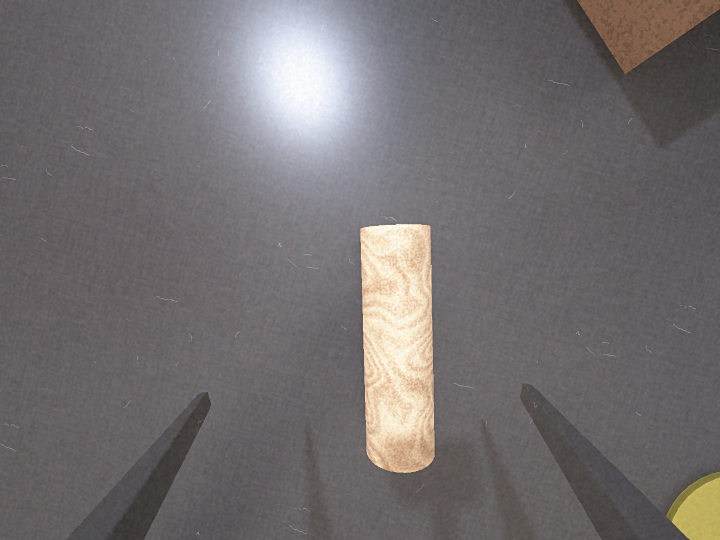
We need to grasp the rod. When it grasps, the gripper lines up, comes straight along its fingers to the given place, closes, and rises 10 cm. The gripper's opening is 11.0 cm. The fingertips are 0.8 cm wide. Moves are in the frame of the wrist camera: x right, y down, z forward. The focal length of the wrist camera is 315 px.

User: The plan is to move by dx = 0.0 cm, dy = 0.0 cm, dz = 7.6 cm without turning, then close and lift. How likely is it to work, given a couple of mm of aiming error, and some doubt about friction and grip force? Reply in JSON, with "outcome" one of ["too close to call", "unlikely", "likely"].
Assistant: {"outcome": "likely"}

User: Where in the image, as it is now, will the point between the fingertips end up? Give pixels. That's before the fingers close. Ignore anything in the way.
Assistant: [362, 344]

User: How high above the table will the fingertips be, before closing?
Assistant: 2.3 cm

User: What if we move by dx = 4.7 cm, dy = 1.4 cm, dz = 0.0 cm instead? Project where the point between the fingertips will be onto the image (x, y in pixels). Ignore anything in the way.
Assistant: [499, 433]
